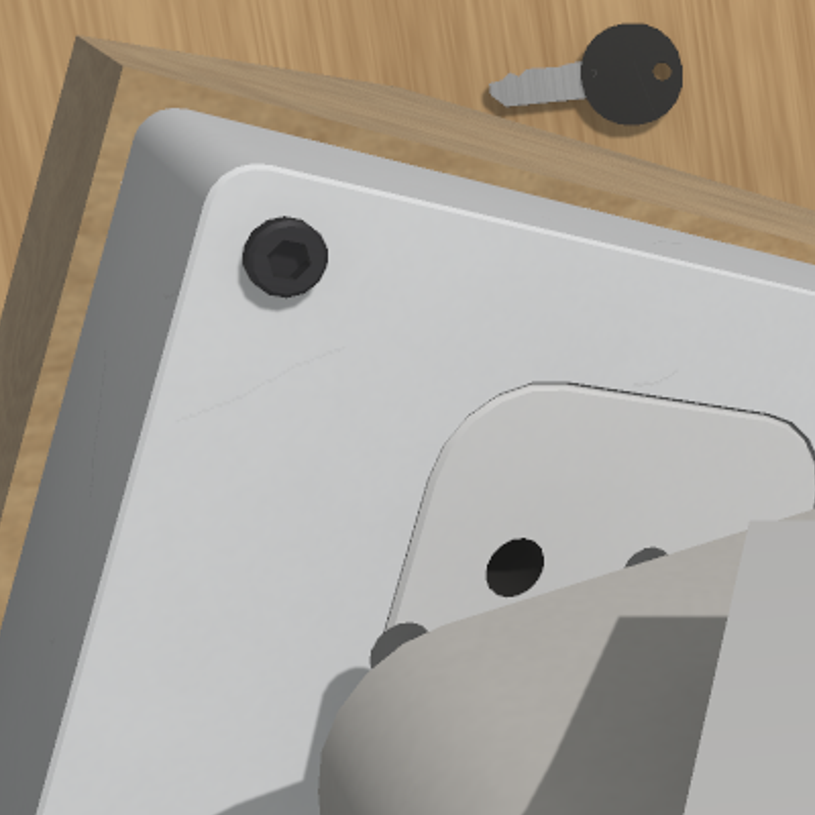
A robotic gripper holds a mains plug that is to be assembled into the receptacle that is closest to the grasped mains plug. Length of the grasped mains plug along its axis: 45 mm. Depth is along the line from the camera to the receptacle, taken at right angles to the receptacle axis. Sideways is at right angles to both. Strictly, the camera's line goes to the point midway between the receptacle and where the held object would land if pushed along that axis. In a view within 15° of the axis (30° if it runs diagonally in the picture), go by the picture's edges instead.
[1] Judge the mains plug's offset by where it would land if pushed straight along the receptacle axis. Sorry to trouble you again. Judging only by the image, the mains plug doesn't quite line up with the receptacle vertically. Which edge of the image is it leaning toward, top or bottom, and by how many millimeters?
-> Bottom, 6.6 mm

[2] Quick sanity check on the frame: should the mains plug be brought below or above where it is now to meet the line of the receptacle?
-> Above

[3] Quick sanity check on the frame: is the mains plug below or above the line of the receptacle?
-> Below

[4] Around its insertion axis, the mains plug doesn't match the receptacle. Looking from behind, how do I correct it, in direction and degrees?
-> Clockwise by 20.0°

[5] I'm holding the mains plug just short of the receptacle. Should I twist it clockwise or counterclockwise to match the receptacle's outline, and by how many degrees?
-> Clockwise, 20.0 degrees.

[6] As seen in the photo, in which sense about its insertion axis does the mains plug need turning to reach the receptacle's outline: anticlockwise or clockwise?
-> clockwise

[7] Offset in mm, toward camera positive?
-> 8.7 mm

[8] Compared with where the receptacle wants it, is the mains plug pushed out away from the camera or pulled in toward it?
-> Pulled in
